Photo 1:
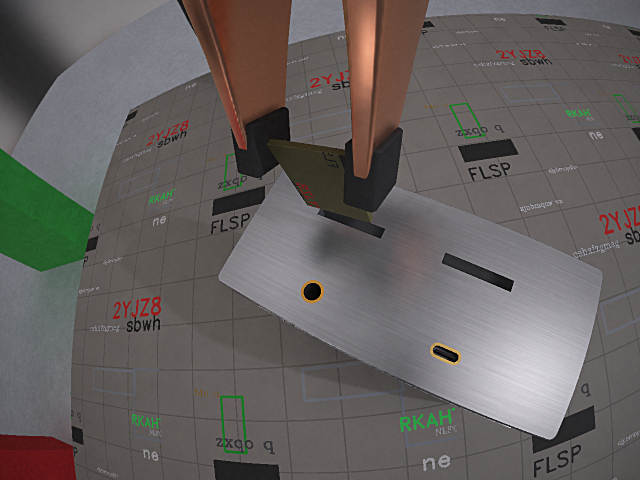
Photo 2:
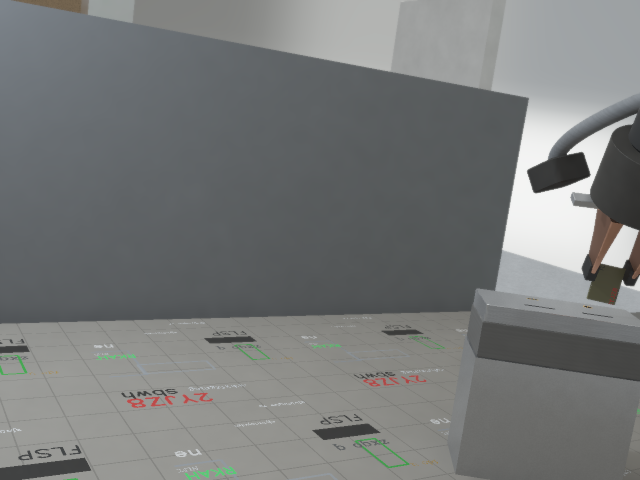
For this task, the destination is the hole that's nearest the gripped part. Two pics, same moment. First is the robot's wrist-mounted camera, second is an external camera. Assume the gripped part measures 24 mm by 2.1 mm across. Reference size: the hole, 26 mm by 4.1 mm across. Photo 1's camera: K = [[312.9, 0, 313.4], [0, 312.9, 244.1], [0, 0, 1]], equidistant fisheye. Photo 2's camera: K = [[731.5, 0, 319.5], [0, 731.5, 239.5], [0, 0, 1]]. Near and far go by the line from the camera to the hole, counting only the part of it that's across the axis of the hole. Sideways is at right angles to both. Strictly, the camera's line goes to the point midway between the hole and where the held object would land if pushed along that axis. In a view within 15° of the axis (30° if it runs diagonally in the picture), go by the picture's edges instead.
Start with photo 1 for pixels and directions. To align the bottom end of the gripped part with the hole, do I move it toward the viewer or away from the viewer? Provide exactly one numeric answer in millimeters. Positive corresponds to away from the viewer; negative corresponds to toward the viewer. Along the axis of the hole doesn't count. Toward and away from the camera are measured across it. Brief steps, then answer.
Photo 1: lower end at (338, 211), hole at (350, 221)
Photo 2: lower end at (600, 301), hole at (597, 315)
Let g be the gap along the axis, d the offset away from photo 1's camera, and s the offset to the right in photo 1
s ≈ -2.5 mm
In photo 1 it looks 4.3 mm out along the axis: 0.48 g + 0.88 d + 0.02 s = 4.3
In photo 2 it looks 11.5 mm out along the axis: 0.98 g - 0.09 d - 0.17 s = 11.5
Solving: g = 11.2 mm, d = -1.2 mm
Answer: 1.2
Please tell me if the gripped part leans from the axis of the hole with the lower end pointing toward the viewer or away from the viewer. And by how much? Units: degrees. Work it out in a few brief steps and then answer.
Lower end at (338, 211)
30 mm back along its center line: (307, 151)
If it were straight, that would be at (315, 153)
The difference has a component of 5.9 px away from the viewer
At about 2.89 px/mm, that's 5.9 / 2.89 = 2.0 mm
Its tail end leans asin(2.0 / 30) = 4° that way, so its lower end points toward the viewer
Answer: 4° toward
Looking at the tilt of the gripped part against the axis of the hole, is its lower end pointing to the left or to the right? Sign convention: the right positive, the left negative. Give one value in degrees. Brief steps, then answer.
Lower end at (338, 211)
30 mm back along its center line: (307, 151)
If it were straight, that would be at (315, 153)
The difference has a component of 7.3 px to the left
At about 3.98 px/mm, that's 7.3 / 3.98 = 1.8 mm
Its tail end leans asin(1.8 / 30) = 3° that way, so its lower end points to the right
Answer: 3
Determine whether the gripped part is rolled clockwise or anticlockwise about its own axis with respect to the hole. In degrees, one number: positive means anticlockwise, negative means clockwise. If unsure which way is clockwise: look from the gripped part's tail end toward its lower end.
2
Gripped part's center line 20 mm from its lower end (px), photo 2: (607, 279)
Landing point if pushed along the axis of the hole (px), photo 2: (597, 314)
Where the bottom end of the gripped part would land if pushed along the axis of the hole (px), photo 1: (344, 226)
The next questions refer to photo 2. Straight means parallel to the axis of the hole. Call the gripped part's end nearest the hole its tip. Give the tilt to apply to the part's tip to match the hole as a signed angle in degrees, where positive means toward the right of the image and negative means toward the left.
+5°
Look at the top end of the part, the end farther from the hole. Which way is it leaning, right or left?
Right
